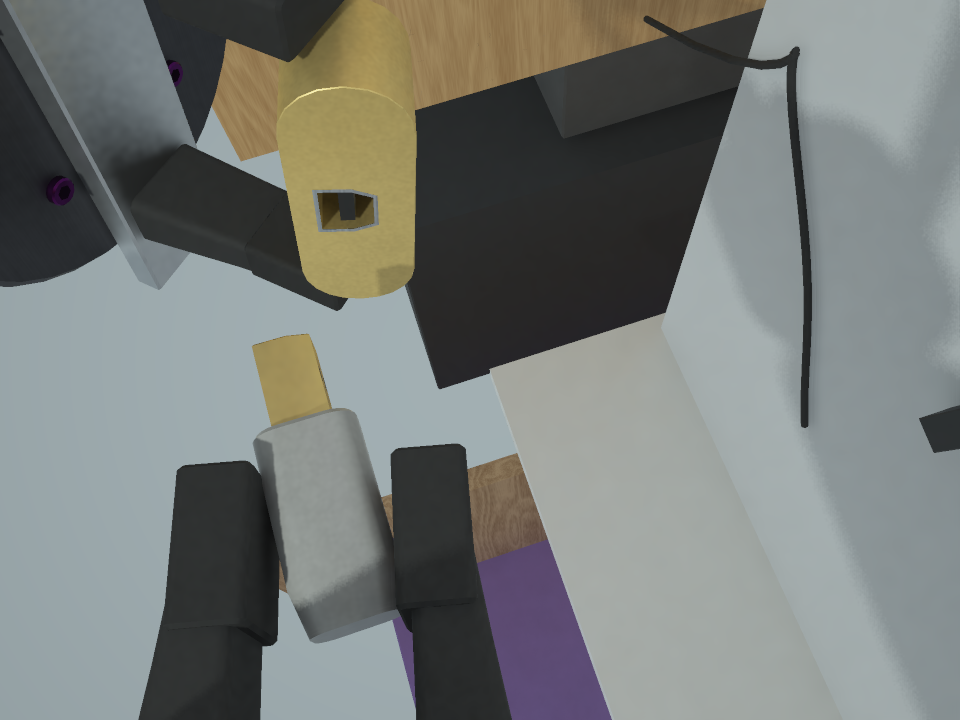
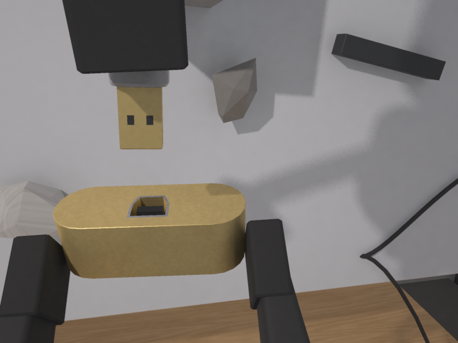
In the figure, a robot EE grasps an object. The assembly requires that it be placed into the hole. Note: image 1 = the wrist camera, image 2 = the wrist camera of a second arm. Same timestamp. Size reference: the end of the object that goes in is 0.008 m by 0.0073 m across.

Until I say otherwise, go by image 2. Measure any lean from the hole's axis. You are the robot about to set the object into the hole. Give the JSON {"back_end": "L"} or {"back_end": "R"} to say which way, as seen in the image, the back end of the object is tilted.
{"back_end": "R"}

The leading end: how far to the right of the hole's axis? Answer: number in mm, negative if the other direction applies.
0.4

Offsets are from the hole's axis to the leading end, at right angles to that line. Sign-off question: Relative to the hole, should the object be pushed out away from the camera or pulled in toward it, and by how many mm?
Out away from the camera, 8.7 mm

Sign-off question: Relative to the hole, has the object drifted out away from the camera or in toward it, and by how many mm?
In toward the camera, 8.7 mm

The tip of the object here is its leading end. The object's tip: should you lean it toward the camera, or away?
away

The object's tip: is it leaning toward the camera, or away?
toward
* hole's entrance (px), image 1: (346, 211)
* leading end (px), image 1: (285, 349)
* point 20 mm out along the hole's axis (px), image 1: (348, 332)
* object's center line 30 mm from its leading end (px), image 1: (342, 567)
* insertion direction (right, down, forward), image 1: [-0.09, -0.89, 0.46]
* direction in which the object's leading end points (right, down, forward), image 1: [-0.32, -0.87, 0.37]
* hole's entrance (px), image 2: (149, 206)
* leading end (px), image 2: (143, 145)
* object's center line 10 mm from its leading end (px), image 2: (141, 95)
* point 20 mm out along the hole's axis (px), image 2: (139, 132)
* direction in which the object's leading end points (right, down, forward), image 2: [-0.03, 0.96, 0.29]
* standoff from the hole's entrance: 21.1 mm
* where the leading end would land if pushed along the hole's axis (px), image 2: (154, 227)
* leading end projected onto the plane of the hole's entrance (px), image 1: (289, 221)

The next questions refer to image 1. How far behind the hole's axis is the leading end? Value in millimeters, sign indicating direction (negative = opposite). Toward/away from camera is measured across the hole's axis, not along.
3.0
